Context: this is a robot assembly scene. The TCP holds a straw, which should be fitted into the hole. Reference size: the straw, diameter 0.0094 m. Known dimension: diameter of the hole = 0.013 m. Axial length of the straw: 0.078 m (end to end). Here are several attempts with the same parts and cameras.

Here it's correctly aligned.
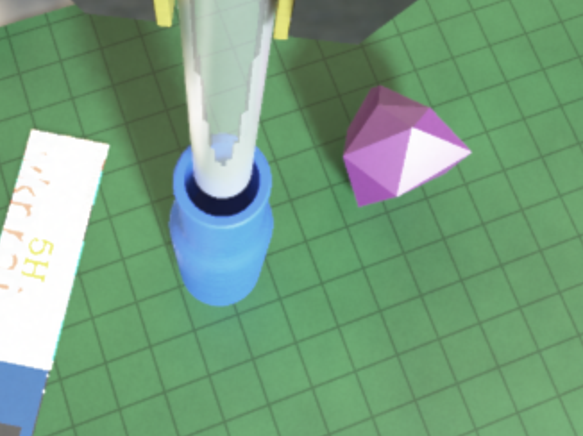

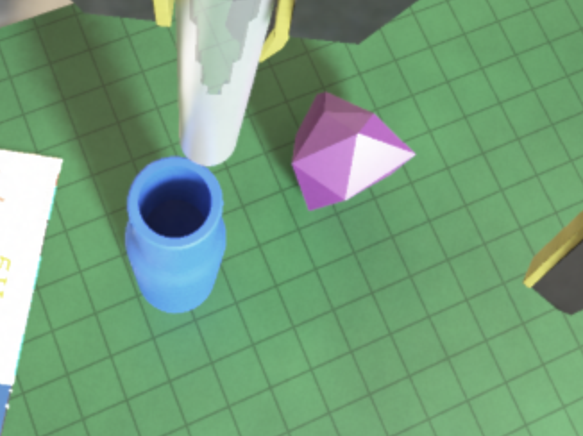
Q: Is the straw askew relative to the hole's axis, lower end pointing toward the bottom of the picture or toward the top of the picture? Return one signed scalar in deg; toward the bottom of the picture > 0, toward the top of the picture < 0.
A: -3.7
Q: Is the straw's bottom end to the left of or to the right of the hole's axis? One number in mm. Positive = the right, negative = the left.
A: 5.2
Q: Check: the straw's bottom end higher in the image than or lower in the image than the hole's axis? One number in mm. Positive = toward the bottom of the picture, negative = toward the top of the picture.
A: -7.8
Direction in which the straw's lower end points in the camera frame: [-0.09, 0.25, 0.96]

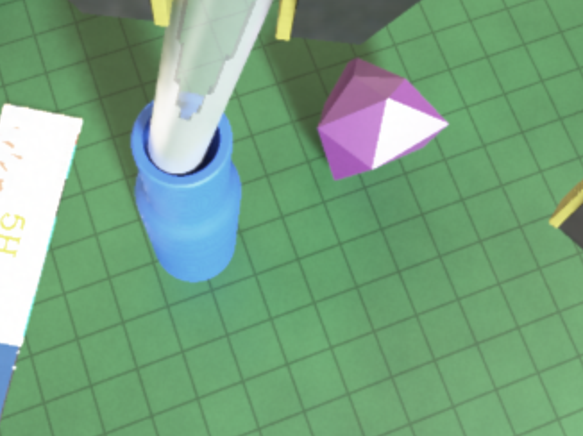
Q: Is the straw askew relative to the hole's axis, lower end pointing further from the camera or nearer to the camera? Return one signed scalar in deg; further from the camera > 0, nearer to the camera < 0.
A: 4.1
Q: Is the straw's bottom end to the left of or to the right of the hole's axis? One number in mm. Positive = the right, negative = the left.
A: -0.9
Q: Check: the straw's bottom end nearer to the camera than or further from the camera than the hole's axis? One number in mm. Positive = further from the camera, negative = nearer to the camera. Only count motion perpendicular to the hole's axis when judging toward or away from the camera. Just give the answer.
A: -1.7
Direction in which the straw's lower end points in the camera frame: [-0.16, 0.27, 0.95]

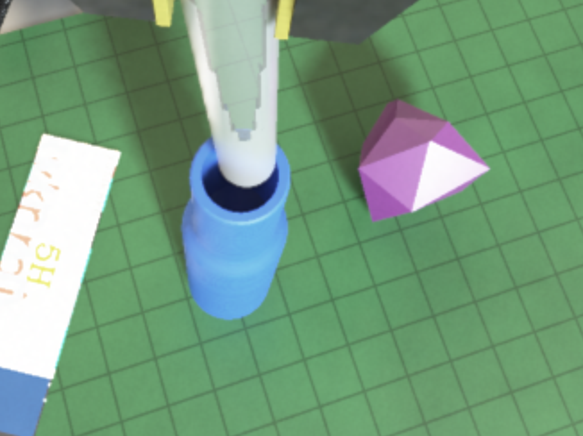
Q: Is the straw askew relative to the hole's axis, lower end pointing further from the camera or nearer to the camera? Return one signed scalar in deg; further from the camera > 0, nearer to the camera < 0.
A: 4.2
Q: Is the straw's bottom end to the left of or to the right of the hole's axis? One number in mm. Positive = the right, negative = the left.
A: 0.8
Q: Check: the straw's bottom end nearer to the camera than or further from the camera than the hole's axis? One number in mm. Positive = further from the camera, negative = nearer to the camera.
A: 1.9
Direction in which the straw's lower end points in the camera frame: [0.00, 0.30, 0.95]

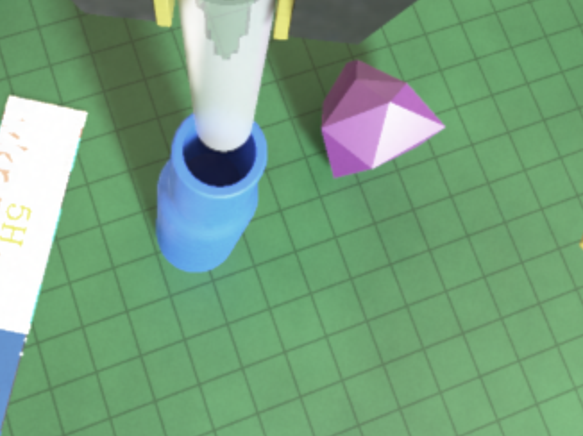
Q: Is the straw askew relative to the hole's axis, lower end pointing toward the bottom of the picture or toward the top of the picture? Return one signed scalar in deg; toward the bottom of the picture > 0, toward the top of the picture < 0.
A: -4.6
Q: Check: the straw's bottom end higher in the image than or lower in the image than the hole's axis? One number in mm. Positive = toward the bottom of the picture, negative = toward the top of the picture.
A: -2.4
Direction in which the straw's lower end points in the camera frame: [-0.05, 0.21, 0.98]

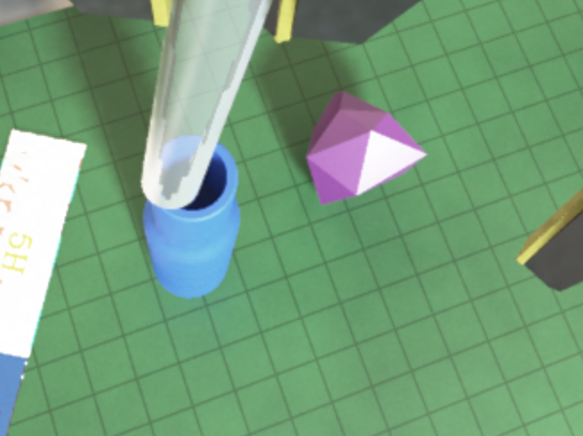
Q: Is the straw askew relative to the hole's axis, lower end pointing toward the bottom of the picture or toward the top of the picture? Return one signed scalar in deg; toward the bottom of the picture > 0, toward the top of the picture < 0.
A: 1.6
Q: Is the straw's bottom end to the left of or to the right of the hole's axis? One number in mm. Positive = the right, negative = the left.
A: -3.5
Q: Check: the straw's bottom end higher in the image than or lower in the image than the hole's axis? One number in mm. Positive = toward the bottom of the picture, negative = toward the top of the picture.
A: 6.3
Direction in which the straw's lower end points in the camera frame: [-0.17, 0.35, 0.92]

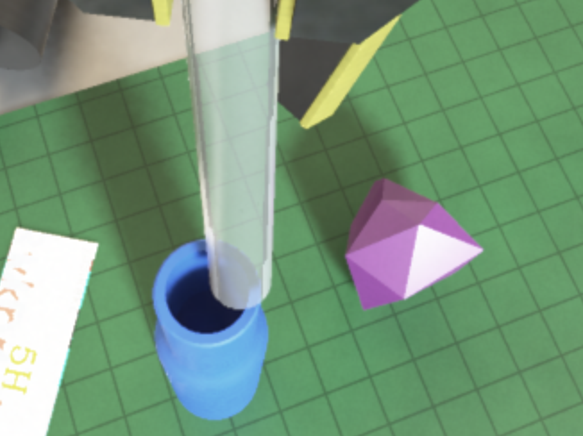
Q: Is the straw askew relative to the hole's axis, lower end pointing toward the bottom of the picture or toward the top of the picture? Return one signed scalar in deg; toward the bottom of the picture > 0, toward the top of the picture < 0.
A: 10.3
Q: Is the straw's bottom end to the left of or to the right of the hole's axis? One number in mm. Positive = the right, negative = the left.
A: 5.1
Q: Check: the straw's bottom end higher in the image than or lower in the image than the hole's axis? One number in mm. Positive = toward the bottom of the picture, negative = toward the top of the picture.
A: -1.6
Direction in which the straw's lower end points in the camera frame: [-0.01, 0.57, 0.82]
